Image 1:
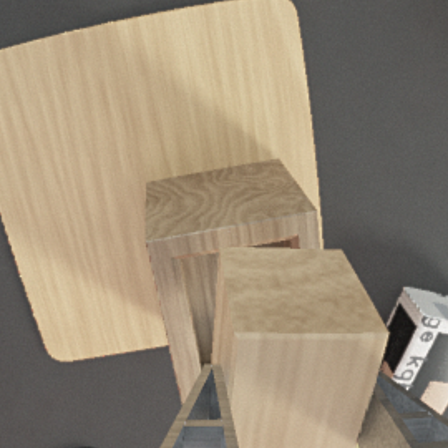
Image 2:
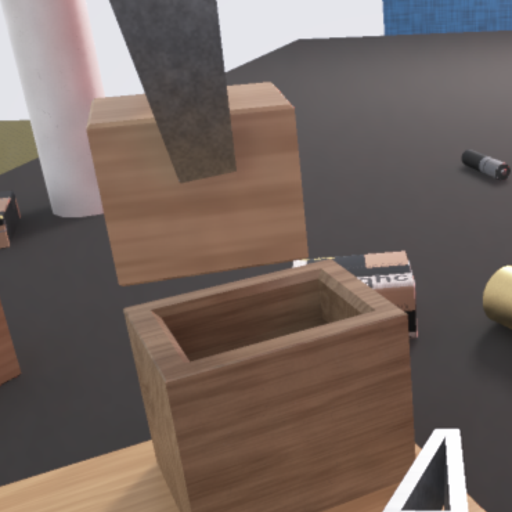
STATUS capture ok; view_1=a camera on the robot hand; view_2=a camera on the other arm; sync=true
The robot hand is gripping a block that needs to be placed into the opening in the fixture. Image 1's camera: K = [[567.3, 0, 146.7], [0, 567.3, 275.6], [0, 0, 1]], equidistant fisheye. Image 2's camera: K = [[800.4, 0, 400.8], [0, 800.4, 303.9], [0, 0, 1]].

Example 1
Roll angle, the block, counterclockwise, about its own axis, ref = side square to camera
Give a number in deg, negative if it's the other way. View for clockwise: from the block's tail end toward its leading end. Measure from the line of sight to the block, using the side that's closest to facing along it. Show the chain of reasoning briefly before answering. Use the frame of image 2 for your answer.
Across its leading end, its midline runs from (123, 263) to (294, 239)
Square to the camera, that would run from (123, 262) to (294, 240)
So it's rolled about 2° counterclockwise
Final answer: 2
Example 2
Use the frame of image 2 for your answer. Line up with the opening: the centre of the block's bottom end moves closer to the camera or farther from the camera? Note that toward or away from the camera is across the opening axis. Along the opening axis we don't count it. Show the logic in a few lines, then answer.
Image 2: leading end at (211, 251), opening at (260, 310)
Image 1: leading end at (271, 324), opening at (245, 321)
Let g be the gap along the axis, d the offset away from image 2's camera, and s the offset to the right in image 2
s ≈ -9.9 mm
In image 2 it looks 16.1 mm out along the axis: 0.91 g + 0.4 d + 0.01 s = 16.1
In image 1 it looks 6.1 mm across the axis (right is positive): 0.93 d - 0.36 s = 6.1
Solving: g = 16.6 mm, d = 2.7 mm
Final answer: Closer
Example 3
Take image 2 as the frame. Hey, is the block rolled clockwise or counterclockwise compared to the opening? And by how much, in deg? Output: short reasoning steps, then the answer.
Across its leading end, its midline runs from (123, 263) to (294, 239)
Matched to the opening, that would run from (125, 269) to (289, 234)
So it's rolled about 12° clockwise
Final answer: 12 deg clockwise
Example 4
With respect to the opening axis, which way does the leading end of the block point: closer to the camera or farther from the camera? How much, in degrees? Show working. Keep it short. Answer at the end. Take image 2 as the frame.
If it were straight, the block would be seen about 71° from end-on
It's seen about 69° from end-on
Its tail end leans 71 - 69 = 2° closer to the camera, so its leading end points farther from the camera
Final answer: 2 deg farther
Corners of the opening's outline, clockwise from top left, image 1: (179, 262), (292, 242), (302, 372), (204, 389)
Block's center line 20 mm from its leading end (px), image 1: (284, 373)
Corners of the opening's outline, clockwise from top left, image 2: (159, 310), (317, 272), (365, 309), (190, 357)
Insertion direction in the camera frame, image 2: [0.05, 0.91, 0.41]
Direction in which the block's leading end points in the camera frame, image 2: [0.04, 0.90, 0.44]
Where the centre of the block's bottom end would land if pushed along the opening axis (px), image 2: (221, 311)
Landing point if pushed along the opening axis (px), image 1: (260, 291)
